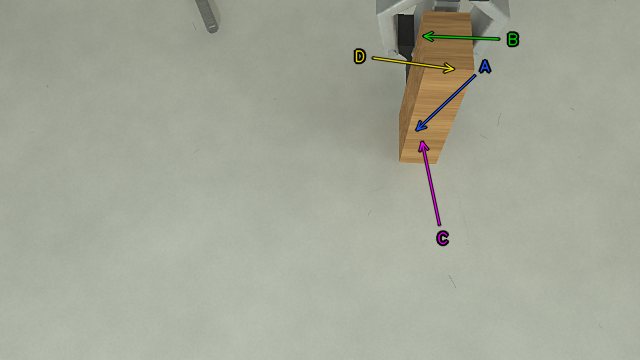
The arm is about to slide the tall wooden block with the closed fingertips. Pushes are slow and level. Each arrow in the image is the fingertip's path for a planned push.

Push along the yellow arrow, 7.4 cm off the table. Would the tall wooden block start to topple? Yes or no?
Yes
